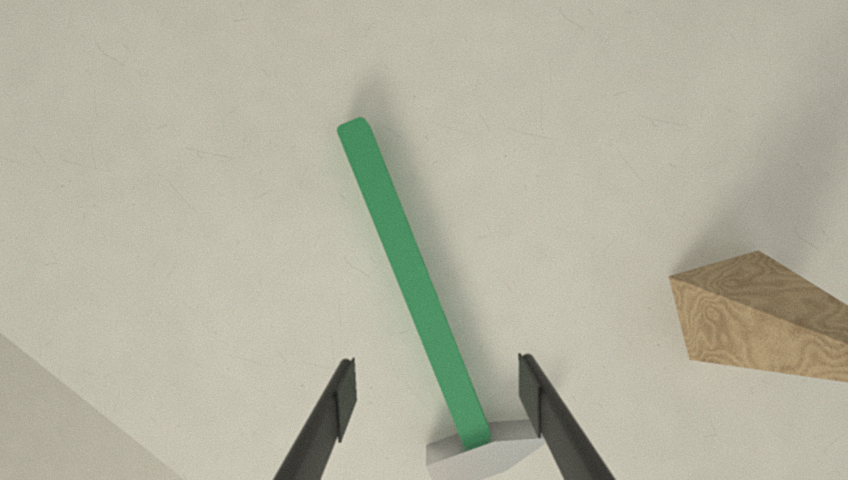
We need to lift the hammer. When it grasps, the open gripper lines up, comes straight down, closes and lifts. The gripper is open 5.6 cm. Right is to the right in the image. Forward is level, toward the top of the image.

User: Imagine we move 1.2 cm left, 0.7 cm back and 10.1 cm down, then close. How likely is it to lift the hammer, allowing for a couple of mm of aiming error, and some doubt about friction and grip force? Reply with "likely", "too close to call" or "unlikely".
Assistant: unlikely
